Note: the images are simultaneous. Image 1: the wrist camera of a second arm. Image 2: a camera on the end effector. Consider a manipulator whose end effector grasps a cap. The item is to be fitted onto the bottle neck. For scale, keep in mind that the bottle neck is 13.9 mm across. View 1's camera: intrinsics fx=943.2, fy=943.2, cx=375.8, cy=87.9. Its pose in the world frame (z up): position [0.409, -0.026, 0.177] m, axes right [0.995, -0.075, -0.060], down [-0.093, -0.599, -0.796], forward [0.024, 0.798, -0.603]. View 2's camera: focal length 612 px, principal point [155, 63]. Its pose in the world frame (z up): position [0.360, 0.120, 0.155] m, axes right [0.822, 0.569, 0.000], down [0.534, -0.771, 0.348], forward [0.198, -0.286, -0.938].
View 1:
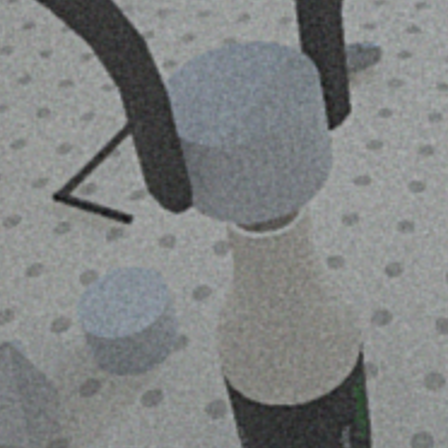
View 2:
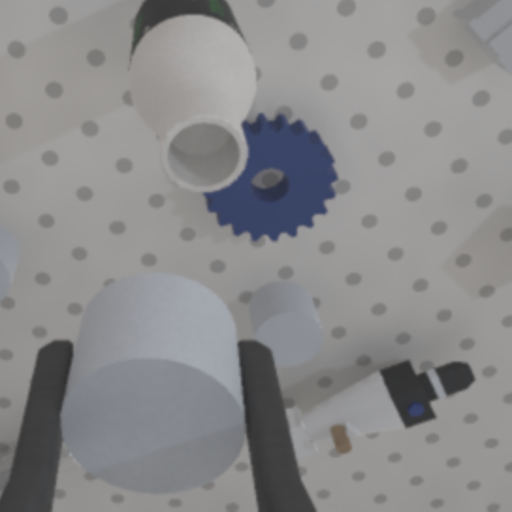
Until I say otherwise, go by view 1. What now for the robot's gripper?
Tilt the cap's back end 2° right, pivoting on its leading end. Shift the cap 16 mm to the far side. Then push it straight on.
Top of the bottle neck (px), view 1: [265, 207]
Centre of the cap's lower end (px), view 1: [257, 168]
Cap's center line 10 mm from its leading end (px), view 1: [243, 112]
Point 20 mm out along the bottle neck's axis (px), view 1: [248, 111]
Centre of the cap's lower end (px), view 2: [157, 334]
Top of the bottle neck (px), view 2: [203, 155]
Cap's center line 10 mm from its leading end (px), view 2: [153, 400]
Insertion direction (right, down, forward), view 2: [0.00, -0.35, 0.94]
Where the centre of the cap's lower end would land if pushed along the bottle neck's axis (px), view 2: [157, 231]
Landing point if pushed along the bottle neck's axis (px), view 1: [277, 280]
